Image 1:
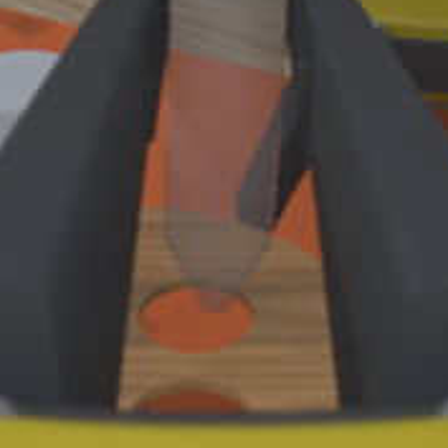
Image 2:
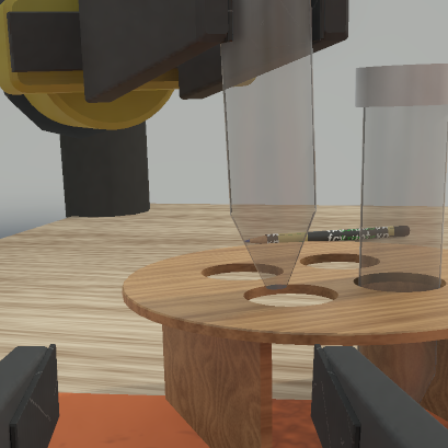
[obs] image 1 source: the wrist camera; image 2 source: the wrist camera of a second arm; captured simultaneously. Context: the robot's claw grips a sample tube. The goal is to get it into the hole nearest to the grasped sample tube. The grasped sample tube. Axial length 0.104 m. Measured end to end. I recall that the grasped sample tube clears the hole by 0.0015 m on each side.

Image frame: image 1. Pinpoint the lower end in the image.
[214, 305]
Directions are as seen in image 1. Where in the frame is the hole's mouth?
[195, 314]
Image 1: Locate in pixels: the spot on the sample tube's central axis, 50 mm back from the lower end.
[223, 104]
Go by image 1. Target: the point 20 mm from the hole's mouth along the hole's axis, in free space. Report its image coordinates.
[194, 242]
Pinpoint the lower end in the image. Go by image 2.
[276, 286]
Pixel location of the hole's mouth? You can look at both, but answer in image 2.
[290, 294]
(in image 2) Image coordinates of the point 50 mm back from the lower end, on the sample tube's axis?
[268, 90]
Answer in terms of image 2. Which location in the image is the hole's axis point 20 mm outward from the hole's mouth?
[290, 220]
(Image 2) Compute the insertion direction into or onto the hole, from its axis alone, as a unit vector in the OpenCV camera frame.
[0.03, 0.96, 0.28]
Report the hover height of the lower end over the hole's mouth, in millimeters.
2.6 mm
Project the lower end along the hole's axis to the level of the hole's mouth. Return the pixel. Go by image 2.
[276, 296]
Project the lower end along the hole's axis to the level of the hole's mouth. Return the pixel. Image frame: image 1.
[214, 314]
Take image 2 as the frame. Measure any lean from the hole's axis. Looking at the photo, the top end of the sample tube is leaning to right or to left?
left
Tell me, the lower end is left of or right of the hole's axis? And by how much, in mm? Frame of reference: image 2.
Left, 3.8 mm
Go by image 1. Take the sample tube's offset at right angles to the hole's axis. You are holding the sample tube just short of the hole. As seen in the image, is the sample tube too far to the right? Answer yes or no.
Yes
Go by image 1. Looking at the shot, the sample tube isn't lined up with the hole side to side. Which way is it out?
Right
